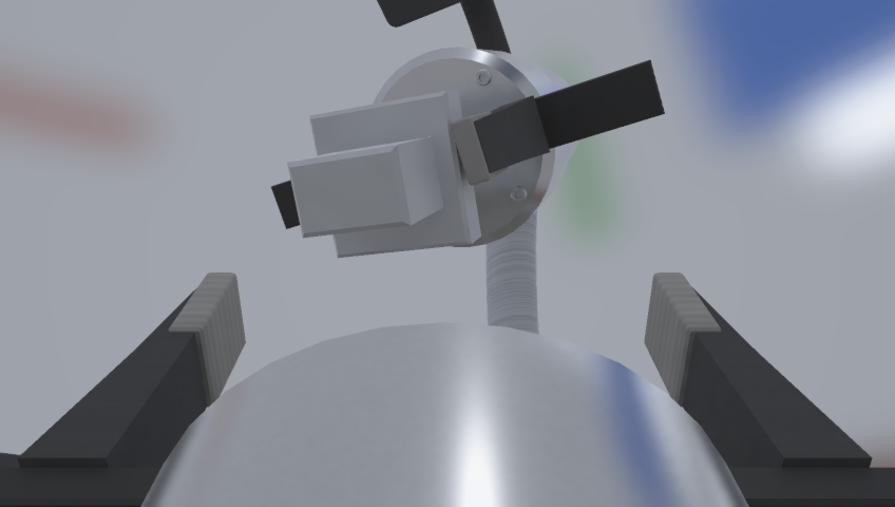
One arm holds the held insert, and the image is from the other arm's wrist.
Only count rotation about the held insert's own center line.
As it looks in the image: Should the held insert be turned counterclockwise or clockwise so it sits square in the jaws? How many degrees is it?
Counterclockwise, 8.6°
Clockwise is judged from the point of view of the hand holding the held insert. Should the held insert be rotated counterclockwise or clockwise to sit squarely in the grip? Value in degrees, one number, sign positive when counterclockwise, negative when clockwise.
-8.6
